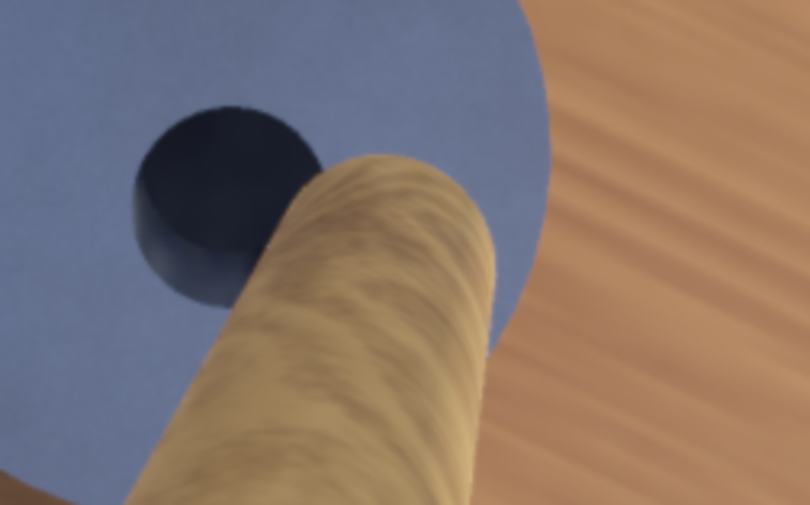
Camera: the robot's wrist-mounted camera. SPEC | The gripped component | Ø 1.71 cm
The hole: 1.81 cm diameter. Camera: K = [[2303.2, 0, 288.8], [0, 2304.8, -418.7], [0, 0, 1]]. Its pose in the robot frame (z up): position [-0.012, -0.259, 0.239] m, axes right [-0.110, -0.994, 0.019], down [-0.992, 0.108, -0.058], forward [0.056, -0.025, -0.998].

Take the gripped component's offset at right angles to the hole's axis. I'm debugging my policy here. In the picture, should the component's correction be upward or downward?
Downward
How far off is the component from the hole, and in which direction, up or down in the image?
2 mm up
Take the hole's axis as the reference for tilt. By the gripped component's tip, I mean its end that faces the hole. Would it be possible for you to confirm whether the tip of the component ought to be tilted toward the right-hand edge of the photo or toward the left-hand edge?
It ought to be tilted toward the left-hand edge.
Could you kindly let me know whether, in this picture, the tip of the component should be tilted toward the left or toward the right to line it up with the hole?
The tip should be tilted toward the left.
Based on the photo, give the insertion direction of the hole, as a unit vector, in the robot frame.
[0.00, 0.00, -1.00]
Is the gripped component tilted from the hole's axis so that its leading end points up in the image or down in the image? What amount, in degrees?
down, 0.1 degrees
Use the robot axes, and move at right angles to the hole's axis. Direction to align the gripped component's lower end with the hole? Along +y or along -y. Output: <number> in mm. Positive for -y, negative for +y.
-12
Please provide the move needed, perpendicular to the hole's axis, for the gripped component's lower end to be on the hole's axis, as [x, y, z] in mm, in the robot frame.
[-0.6, 12.5, 0.0]
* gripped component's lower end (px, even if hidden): (386, 260)
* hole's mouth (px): (230, 206)
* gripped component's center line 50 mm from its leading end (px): (320, 465)
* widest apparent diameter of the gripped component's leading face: 172 px
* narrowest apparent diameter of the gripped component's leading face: 165 px
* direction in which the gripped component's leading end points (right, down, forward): [0.12, 0.06, 0.99]
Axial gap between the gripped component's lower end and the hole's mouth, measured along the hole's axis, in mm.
Hard to tell from nearly end-on: about 13 to 36 mm. A side view would settle it.
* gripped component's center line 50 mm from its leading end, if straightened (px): (440, 469)
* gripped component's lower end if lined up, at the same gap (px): (228, 287)
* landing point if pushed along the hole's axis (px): (366, 184)
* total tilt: 7.8 degrees
